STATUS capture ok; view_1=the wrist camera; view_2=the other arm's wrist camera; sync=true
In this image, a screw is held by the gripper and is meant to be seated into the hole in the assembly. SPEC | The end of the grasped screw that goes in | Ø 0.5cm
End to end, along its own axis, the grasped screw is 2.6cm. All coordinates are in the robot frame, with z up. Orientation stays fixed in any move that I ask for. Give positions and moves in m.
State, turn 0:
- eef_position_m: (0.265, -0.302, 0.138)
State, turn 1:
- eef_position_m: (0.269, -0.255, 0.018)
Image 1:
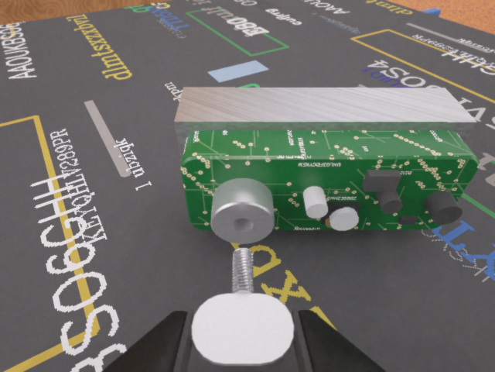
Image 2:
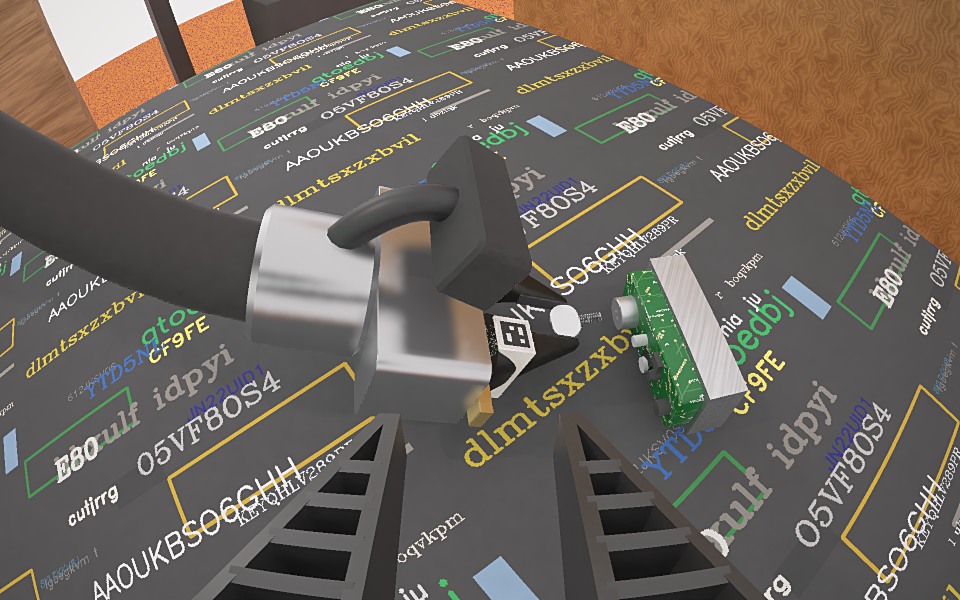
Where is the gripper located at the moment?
(0.269, -0.255, 0.018)
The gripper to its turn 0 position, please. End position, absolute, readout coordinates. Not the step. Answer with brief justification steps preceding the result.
Now at (0.269, -0.255, 0.018)
Move by (-0.004, -0.047, 0.120)
x: 0.269 - 0.004 = 0.265
y: -0.255 - 0.047 = -0.302
z: 0.018 + 0.120 = 0.138
Answer: (0.265, -0.302, 0.138)
